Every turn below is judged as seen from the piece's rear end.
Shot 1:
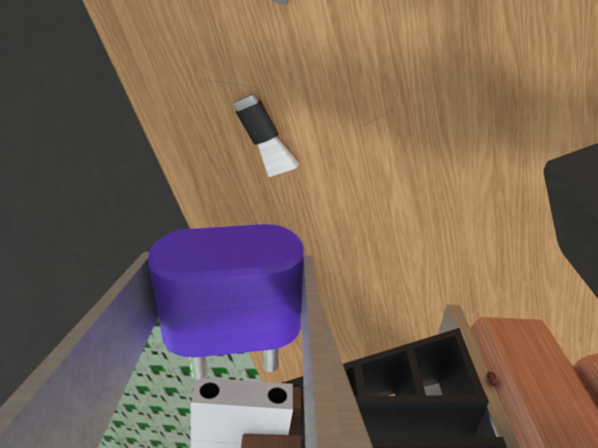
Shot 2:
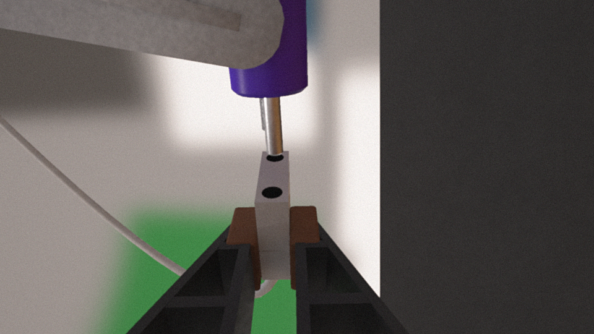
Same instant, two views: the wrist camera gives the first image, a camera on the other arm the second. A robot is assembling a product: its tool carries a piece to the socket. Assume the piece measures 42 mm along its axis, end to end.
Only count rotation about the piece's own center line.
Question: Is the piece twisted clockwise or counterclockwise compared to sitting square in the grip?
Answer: Counterclockwise
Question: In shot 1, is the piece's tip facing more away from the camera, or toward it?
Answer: Away
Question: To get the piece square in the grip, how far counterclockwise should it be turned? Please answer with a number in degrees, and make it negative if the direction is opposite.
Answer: -8
